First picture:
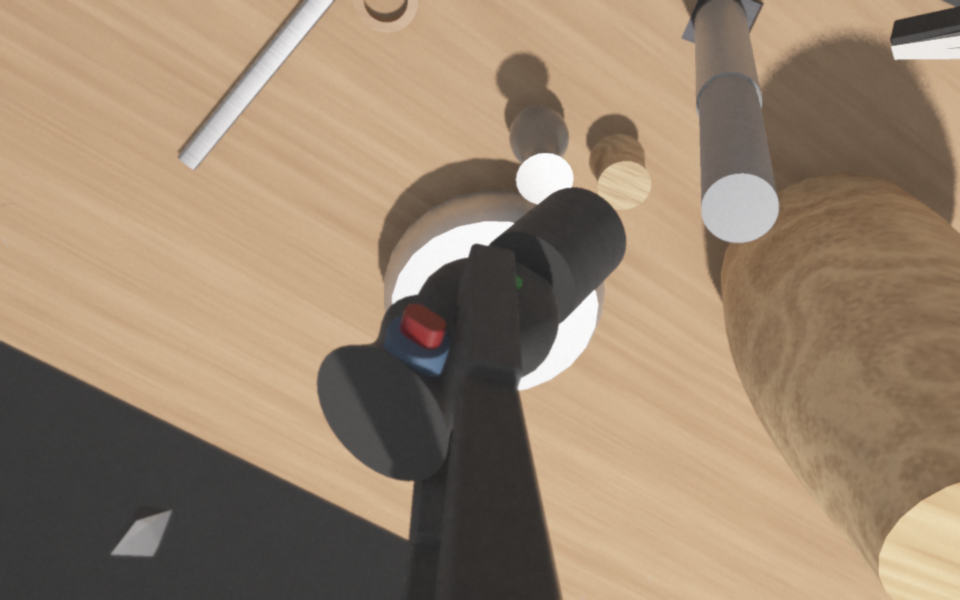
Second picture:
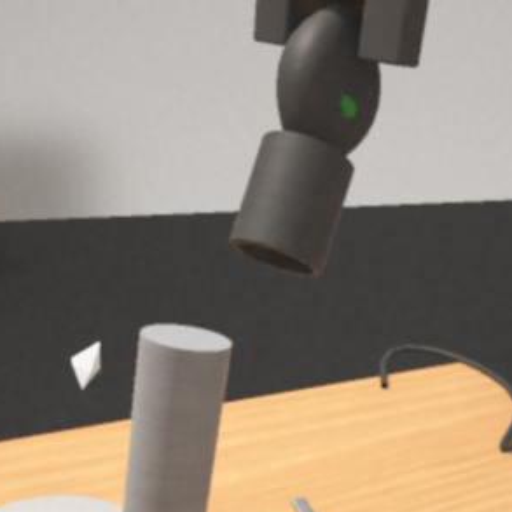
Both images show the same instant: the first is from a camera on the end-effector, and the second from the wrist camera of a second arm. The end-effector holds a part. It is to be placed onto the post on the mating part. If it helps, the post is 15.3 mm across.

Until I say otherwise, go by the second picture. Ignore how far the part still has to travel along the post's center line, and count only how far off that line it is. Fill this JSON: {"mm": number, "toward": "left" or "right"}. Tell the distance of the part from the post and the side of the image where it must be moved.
{"mm": 14, "toward": "left"}

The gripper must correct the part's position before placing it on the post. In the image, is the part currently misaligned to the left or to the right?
To the right

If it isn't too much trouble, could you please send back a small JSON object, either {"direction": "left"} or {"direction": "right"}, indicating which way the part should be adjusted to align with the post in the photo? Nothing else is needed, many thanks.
{"direction": "left"}

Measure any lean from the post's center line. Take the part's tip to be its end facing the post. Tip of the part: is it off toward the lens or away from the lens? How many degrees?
Toward the lens, 18.5°

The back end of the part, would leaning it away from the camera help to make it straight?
No

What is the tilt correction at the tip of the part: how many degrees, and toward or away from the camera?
18.5° away from the camera

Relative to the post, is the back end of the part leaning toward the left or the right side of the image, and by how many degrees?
Toward the right side, 9.3 degrees

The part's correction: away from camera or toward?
Toward the camera.

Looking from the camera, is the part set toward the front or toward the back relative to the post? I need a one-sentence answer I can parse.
It is set toward the back.

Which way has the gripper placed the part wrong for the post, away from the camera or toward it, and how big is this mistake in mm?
Away from the camera, 28 mm.
